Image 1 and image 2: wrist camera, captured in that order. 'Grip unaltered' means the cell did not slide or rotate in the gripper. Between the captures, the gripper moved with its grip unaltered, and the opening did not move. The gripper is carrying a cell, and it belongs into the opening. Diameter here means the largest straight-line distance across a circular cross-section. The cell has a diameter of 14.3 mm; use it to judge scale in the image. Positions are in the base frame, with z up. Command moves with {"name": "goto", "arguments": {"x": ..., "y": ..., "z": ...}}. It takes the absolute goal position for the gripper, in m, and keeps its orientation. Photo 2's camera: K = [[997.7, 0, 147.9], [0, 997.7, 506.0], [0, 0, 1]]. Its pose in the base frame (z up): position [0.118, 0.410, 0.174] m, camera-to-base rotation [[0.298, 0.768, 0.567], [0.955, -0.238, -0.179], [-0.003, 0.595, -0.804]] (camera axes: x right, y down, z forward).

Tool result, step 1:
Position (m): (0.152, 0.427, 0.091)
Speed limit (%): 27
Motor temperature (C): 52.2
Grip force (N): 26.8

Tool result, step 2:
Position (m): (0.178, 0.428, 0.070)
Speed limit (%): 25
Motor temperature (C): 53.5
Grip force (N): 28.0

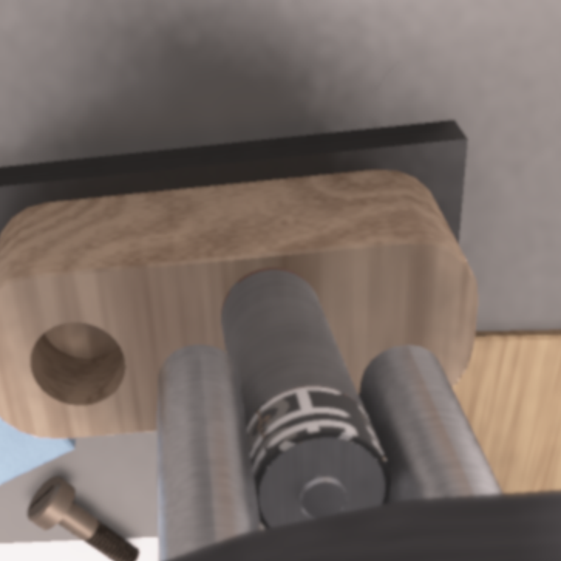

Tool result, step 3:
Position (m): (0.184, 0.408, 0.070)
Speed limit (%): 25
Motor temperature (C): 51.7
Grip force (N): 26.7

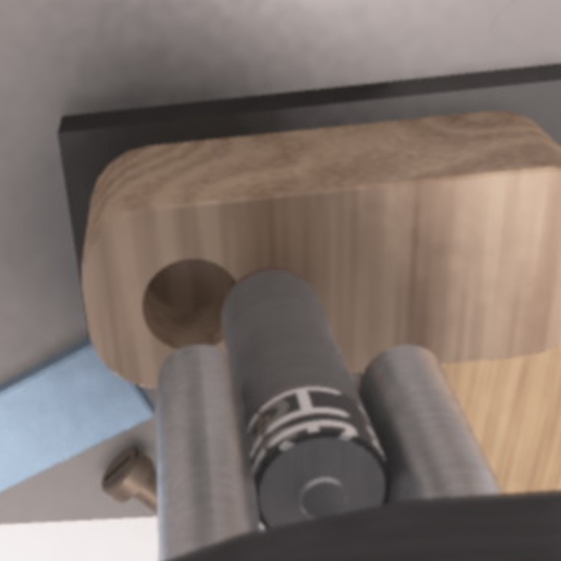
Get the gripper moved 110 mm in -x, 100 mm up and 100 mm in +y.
{"name": "goto", "arguments": {"x": 0.074, "y": 0.508, "z": 0.170}}
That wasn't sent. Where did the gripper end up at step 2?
(0.178, 0.428, 0.070)
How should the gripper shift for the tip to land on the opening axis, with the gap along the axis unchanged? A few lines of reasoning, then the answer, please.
Now at (0.184, 0.408, 0.070)
Move by (-0.003, -0.011, 0.000)
x: 0.184 - 0.003 = 0.181
y: 0.408 - 0.011 = 0.397
z: 0.070 + 0.000 = 0.070
Final answer: {"name": "goto", "arguments": {"x": 0.181, "y": 0.397, "z": 0.070}}
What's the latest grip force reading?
26.7 N
